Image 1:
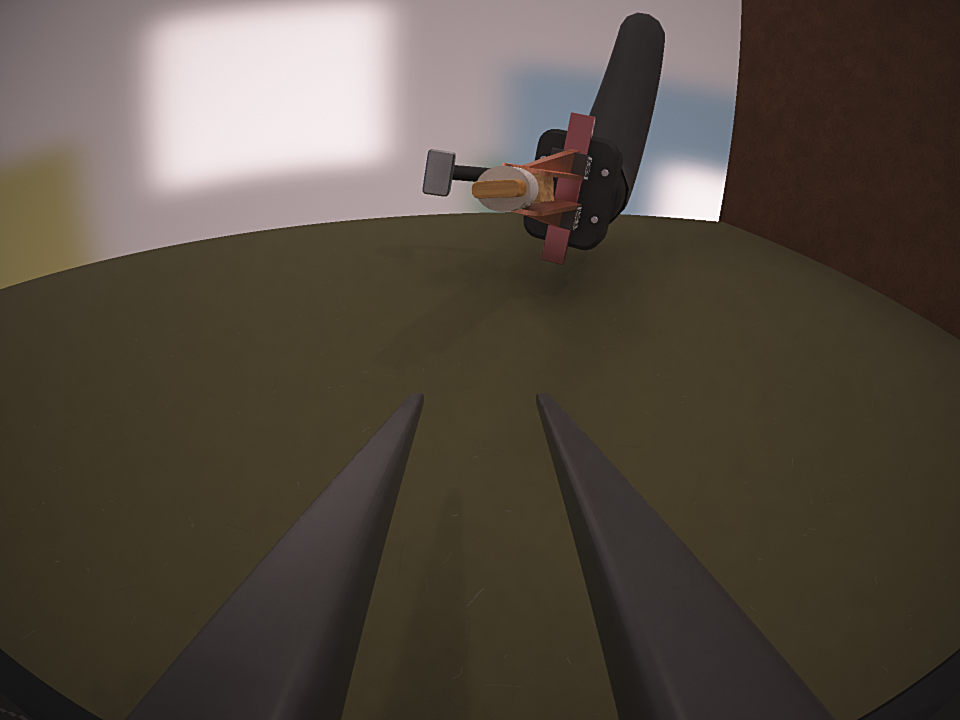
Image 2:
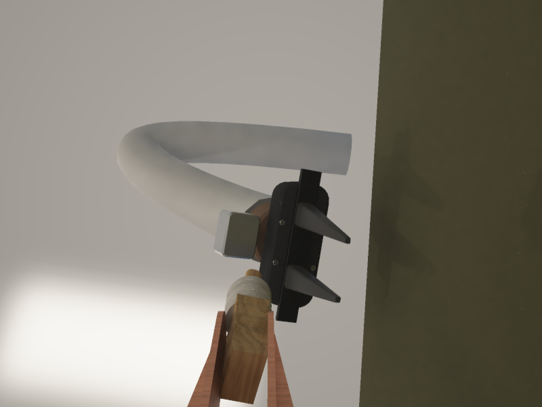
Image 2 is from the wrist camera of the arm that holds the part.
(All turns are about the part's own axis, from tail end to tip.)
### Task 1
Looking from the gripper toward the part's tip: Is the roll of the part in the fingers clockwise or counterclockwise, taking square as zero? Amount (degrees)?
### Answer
clockwise, 13.3°

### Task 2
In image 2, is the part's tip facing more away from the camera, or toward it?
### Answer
away

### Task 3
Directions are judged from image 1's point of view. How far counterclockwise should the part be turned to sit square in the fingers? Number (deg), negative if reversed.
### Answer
-13.3
